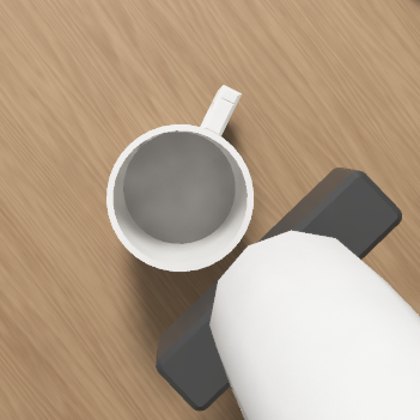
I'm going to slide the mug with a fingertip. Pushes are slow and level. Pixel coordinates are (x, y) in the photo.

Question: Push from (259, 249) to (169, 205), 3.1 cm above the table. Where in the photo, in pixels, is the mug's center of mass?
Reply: (183, 182)

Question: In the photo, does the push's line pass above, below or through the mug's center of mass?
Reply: Below it

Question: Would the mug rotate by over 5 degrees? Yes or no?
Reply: Yes
